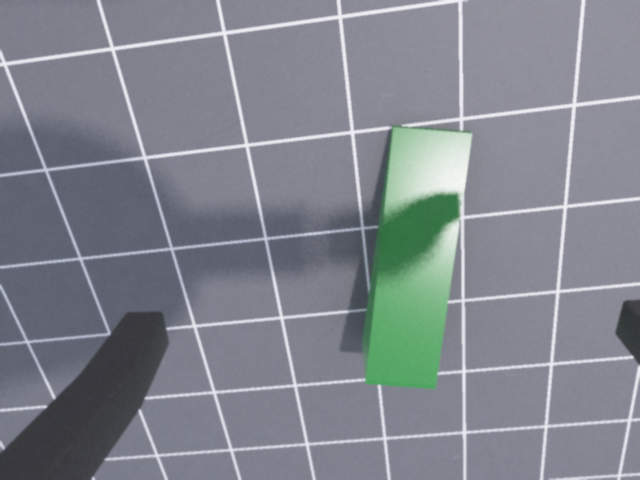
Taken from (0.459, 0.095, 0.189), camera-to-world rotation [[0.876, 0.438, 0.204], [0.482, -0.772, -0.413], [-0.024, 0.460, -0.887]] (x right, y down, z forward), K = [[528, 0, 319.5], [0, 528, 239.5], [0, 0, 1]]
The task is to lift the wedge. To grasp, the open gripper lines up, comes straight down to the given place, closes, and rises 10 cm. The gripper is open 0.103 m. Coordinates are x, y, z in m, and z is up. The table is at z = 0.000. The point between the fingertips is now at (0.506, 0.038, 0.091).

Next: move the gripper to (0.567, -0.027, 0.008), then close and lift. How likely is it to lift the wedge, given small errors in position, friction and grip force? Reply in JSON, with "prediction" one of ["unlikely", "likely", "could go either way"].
{"prediction": "unlikely"}

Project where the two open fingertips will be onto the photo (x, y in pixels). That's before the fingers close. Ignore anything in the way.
(295, 374) and (530, 369)
